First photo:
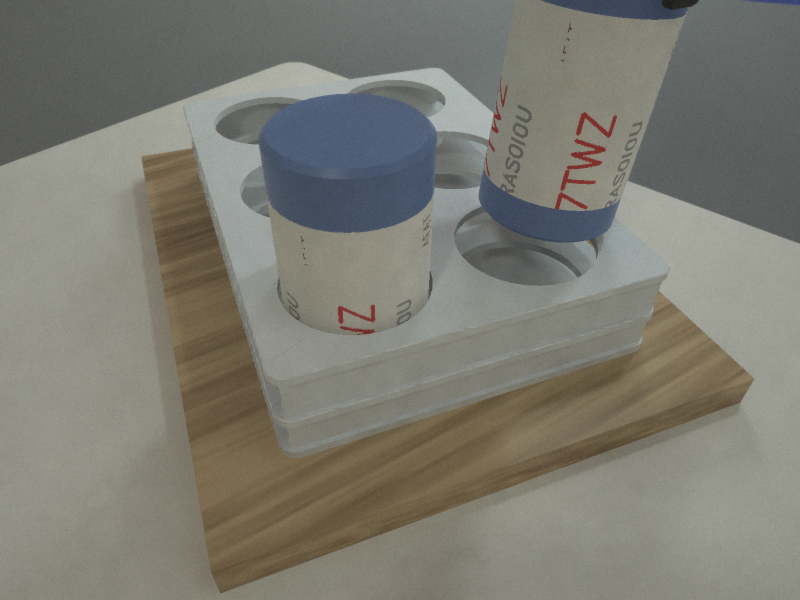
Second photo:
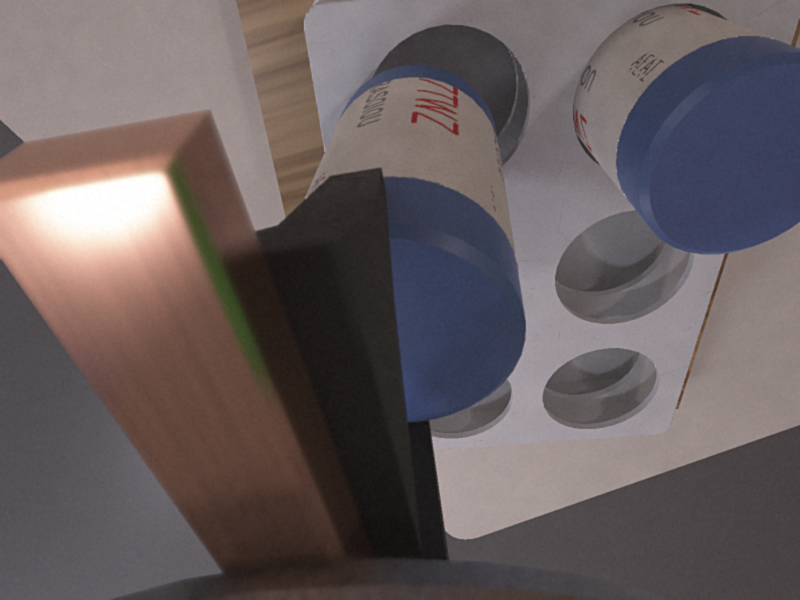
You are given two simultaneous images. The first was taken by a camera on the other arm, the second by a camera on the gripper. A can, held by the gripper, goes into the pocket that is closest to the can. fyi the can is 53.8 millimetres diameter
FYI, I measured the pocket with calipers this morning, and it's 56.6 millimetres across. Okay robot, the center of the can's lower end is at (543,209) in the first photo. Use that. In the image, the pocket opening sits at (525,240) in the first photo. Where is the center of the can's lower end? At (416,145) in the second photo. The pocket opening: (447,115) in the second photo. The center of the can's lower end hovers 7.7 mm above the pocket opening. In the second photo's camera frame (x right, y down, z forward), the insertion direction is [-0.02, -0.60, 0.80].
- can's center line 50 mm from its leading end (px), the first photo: (577,84)
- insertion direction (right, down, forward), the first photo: [-0.01, 0.75, 0.66]
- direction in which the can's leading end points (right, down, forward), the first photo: [-0.09, 0.79, 0.61]
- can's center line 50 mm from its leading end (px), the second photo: (406,221)
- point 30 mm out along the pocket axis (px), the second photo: (456,147)
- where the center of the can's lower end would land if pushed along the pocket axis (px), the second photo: (415,137)
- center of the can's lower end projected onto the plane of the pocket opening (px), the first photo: (540,225)
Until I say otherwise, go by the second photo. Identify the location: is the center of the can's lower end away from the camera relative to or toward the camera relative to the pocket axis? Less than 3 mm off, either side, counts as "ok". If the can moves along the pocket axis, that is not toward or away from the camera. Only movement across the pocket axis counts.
away
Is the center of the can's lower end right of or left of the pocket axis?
left
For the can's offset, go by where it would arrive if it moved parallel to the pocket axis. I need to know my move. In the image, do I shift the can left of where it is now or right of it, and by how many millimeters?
Right of it, 12 mm
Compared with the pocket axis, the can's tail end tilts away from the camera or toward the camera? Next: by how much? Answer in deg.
away, 1 deg
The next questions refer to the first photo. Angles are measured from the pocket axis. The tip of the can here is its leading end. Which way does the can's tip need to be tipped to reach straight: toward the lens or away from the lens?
Away from the lens, by 5°.
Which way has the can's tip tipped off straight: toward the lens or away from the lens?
Toward the lens, by 5°.
